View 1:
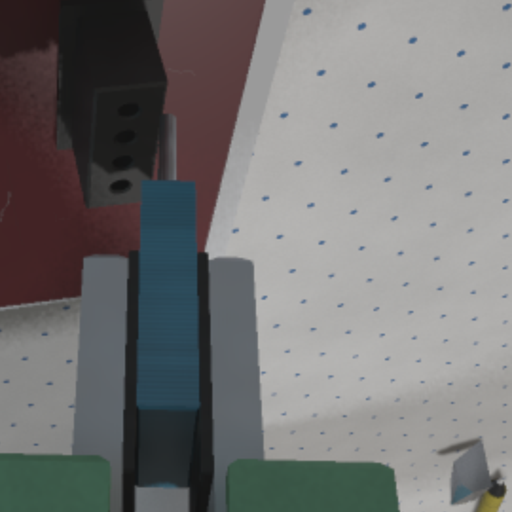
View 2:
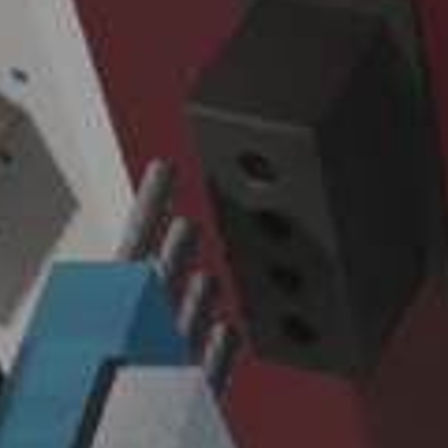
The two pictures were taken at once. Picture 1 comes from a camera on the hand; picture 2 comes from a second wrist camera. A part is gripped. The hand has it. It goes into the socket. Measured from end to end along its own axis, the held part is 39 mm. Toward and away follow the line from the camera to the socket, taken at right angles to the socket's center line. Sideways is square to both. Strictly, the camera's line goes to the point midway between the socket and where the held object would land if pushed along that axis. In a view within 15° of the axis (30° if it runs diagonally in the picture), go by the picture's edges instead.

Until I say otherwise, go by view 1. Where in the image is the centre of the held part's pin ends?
[166, 157]
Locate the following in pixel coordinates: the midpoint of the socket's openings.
[124, 151]
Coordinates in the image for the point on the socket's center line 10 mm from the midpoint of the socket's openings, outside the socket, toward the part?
[140, 214]
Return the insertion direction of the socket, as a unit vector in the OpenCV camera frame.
[-0.19, -0.79, 0.58]
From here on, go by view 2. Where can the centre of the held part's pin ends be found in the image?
[197, 255]
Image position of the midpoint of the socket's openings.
[277, 254]
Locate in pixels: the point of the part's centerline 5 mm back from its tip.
[179, 307]
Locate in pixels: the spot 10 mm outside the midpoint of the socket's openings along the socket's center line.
[212, 356]
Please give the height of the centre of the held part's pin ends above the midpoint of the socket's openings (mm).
2 mm
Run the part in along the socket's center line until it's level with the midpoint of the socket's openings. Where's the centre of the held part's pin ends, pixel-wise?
[208, 239]
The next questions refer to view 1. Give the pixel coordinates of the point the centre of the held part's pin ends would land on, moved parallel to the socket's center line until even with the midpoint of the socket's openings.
[163, 147]
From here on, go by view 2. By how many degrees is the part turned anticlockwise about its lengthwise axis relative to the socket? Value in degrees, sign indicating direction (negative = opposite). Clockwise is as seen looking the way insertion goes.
4
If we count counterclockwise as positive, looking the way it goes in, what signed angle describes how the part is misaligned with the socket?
4°
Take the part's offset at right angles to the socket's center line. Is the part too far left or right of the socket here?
left
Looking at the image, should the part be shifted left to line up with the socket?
No
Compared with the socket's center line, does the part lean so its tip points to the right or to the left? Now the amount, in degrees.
Left, 11 deg
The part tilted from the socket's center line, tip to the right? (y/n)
No
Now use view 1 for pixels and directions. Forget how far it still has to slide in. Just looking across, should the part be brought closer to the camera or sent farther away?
closer
